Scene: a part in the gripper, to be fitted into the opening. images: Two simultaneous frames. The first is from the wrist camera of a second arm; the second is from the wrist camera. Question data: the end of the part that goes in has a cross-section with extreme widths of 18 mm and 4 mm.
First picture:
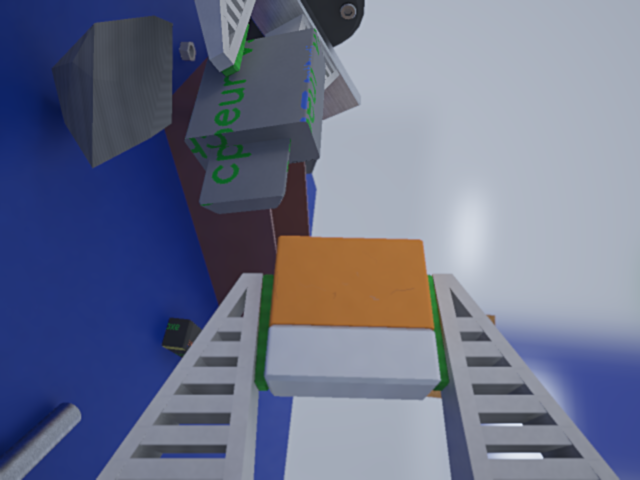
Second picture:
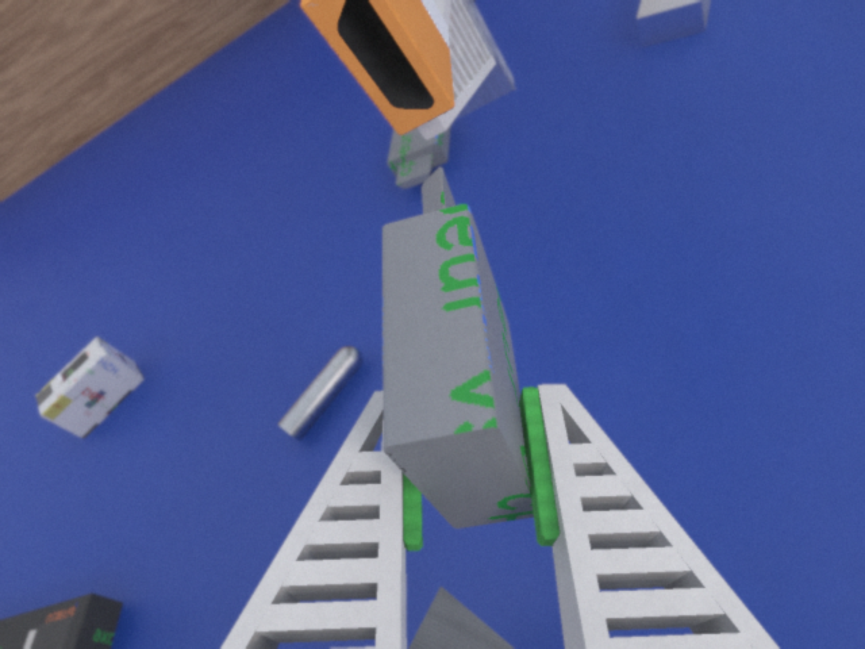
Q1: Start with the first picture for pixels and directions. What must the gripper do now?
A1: Tilt the part's back end 2° away from the camera, pivoting on its tip. Roll it 13° counterclockwise, as seen from its back end. Move the part 20 mm right and 4 mm towards the camera. Then guide it straight in.

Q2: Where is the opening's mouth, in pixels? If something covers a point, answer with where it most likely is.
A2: [348, 252]

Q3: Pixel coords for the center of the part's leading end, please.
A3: [243, 205]

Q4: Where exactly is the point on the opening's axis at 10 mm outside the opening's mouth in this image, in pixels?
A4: [348, 207]

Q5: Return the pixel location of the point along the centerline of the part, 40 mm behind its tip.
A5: [266, 72]

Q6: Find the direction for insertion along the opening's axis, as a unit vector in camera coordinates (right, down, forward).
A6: [-0.03, 0.84, -0.54]

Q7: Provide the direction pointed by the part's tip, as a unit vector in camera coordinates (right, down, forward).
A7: [-0.05, 0.86, -0.51]

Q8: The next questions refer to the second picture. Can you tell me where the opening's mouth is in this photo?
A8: [383, 61]

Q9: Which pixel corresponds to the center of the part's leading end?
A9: [445, 211]

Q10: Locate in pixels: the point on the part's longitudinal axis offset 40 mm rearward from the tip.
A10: [468, 443]

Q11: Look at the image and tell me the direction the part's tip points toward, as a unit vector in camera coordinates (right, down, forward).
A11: [-0.05, -0.80, 0.60]

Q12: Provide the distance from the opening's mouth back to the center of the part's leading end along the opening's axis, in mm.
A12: 11 mm

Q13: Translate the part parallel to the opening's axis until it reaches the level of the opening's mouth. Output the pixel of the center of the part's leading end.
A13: [442, 164]

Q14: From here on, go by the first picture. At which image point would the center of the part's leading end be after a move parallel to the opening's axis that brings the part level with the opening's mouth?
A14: [235, 255]

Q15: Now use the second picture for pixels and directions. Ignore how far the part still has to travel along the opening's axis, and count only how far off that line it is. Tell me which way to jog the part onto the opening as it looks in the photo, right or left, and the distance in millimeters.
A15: Left, 9 millimeters

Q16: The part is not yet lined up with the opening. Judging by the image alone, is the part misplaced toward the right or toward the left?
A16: Toward the right
